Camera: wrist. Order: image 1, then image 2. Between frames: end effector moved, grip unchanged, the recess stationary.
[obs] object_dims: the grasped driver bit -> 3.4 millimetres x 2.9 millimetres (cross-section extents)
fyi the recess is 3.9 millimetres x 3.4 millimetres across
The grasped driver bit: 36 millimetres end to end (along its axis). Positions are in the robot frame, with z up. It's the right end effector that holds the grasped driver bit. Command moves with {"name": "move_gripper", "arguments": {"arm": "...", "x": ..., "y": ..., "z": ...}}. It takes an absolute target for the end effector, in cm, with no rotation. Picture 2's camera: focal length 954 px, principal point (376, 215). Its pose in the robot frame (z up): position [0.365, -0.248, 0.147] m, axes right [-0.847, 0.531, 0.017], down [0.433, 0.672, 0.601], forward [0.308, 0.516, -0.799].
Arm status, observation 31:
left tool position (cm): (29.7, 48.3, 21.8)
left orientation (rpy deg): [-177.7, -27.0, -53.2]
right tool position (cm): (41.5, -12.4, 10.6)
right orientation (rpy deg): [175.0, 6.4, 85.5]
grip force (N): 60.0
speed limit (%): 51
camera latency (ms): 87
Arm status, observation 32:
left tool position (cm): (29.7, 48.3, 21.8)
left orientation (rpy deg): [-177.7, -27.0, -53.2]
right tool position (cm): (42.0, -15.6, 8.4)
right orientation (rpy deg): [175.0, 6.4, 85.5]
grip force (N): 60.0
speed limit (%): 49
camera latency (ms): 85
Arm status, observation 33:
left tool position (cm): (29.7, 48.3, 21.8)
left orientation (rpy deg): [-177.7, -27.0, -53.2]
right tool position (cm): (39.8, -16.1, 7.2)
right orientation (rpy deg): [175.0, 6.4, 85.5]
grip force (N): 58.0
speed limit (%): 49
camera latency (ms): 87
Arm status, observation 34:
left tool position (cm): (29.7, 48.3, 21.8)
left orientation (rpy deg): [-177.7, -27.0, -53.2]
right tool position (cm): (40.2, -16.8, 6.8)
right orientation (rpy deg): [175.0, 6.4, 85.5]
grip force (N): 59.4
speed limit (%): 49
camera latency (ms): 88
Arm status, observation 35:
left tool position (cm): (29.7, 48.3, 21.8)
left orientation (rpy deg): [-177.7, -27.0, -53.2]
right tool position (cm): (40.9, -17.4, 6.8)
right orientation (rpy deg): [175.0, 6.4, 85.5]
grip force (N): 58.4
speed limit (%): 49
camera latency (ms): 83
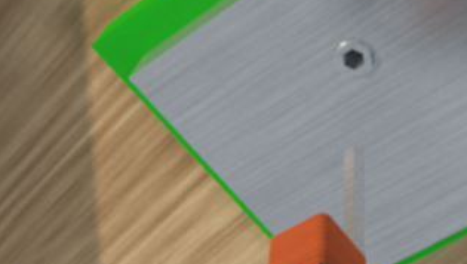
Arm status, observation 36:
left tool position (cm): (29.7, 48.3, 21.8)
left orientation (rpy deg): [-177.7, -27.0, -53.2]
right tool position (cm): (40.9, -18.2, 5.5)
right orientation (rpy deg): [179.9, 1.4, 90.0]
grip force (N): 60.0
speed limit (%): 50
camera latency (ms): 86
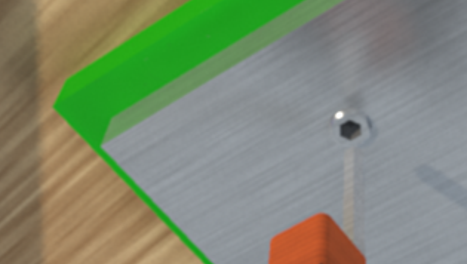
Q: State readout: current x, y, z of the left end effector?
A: (29.7, 48.3, 21.8)
